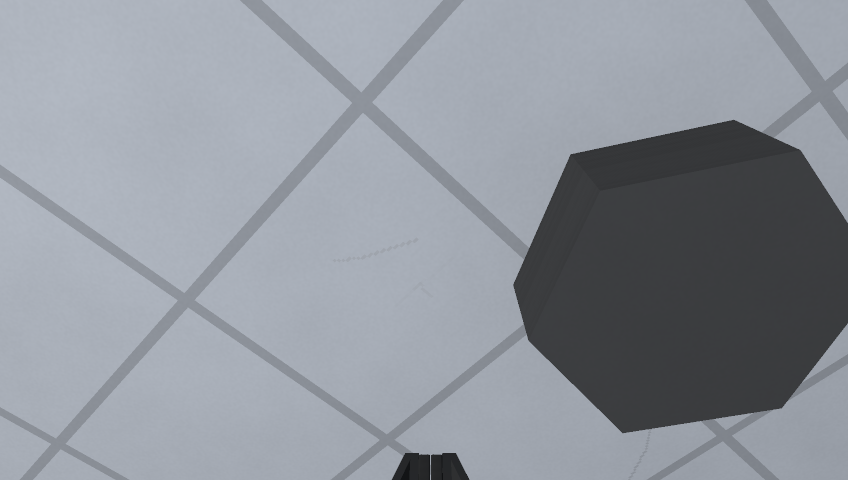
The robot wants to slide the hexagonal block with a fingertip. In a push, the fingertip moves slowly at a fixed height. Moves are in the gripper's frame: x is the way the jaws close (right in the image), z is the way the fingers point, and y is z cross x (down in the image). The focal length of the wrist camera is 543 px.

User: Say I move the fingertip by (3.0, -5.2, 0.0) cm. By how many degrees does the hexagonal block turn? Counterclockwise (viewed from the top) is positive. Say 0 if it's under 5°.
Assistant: -37
